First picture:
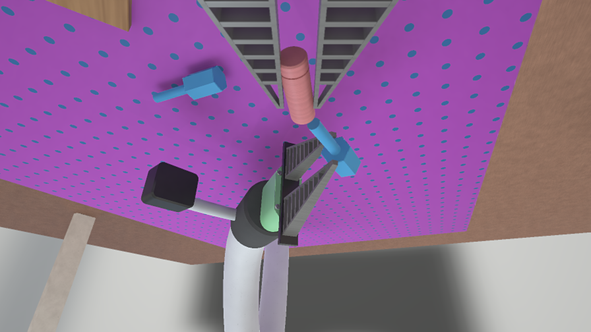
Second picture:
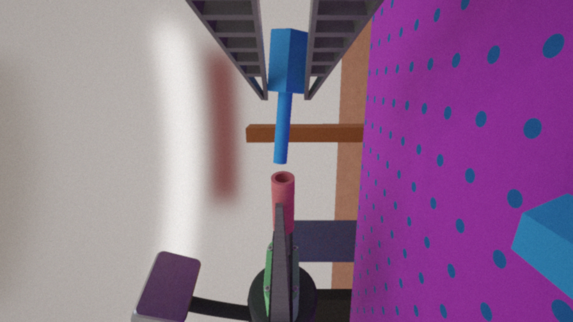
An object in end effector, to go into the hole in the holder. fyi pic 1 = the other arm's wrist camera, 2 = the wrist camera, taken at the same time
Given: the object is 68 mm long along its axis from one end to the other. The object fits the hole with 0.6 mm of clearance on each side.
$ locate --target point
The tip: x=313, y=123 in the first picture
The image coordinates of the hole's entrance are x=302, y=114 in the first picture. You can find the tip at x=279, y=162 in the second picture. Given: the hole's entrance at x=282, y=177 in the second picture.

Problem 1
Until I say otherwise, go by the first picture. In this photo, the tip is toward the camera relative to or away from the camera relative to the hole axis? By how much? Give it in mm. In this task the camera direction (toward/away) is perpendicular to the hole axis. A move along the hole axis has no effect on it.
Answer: 2.3 mm toward

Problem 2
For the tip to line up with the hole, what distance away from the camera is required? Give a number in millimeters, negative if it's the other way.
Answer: 2.3

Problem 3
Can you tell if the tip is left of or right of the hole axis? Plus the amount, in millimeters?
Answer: 4.9 mm right

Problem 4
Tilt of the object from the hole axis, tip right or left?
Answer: Left

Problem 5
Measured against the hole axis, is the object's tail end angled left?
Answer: No

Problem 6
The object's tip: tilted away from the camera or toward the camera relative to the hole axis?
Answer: Toward

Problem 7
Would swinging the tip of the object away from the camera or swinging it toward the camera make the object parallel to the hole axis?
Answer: Away

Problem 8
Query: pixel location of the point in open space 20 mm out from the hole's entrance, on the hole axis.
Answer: x=306, y=134

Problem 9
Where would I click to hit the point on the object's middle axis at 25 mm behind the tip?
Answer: x=328, y=141

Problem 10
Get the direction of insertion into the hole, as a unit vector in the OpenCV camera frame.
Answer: [-0.13, -0.45, -0.88]

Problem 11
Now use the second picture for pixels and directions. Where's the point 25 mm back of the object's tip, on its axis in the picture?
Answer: x=283, y=118

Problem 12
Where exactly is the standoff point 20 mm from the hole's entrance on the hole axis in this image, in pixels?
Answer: x=282, y=147

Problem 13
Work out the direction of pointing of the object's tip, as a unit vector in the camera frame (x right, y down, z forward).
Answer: [-0.09, 0.96, 0.25]

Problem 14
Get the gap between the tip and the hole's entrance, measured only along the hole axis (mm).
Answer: 7.0

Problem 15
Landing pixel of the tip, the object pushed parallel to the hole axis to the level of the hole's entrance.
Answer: x=280, y=172

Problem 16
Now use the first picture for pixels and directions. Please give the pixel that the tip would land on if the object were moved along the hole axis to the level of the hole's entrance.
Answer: x=312, y=116
